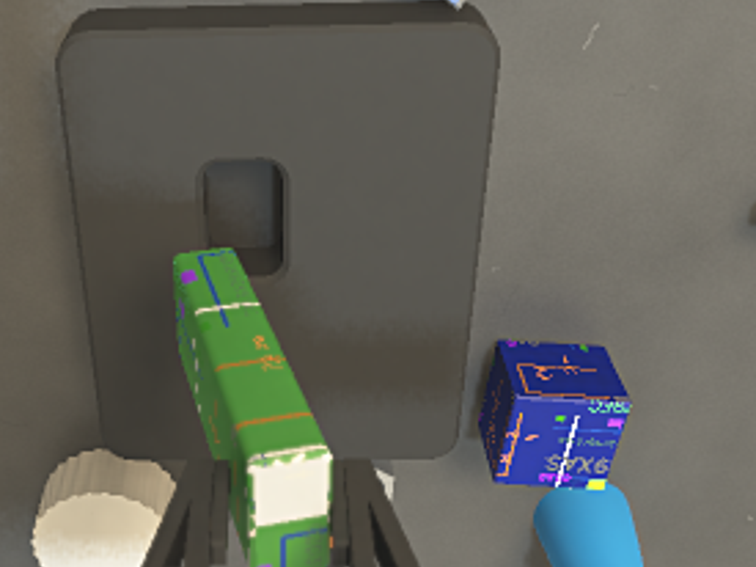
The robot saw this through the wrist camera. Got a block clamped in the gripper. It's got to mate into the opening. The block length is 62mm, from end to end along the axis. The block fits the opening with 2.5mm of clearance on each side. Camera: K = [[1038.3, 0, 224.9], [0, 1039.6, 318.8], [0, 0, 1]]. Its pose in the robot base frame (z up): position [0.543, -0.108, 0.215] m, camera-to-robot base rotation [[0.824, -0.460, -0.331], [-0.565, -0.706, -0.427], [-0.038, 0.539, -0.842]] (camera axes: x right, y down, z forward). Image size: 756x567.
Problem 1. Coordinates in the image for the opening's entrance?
x=243, y=224
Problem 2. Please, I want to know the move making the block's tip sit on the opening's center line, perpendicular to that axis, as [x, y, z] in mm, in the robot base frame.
[5.7, -3.1, 0.0]
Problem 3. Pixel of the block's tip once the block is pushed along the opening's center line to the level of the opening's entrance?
x=213, y=226
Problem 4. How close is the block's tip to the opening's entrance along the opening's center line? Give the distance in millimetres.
31 mm
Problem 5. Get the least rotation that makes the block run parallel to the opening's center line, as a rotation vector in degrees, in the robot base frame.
[-7, -12, 0]
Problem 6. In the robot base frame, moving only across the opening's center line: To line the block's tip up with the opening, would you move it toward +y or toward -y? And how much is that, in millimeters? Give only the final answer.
-y, 3 mm
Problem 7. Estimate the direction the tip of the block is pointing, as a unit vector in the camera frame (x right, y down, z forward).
[-0.21, -0.51, 0.84]
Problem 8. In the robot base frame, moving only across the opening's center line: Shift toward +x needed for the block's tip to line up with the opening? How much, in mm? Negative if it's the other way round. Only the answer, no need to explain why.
6
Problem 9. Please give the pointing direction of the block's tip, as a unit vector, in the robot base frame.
[-0.22, 0.12, -0.97]
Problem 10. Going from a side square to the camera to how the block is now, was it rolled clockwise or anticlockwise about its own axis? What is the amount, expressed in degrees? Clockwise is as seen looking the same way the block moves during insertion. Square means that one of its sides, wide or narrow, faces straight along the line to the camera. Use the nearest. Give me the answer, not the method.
Clockwise, 15.7 degrees
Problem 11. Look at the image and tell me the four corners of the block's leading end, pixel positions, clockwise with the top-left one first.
x=175, y=255, x=230, y=248, x=234, y=344, x=182, y=351
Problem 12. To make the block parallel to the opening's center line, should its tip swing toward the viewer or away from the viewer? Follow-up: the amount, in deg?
Toward, 2.4 degrees
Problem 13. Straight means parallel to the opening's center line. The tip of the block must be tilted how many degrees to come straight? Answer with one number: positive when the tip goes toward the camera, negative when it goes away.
+2.4°
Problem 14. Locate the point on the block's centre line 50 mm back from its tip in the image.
x=270, y=466
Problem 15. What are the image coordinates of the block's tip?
x=205, y=301
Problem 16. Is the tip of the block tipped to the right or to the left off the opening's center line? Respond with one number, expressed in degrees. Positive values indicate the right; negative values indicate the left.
-14.1
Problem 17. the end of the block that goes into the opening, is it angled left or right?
left
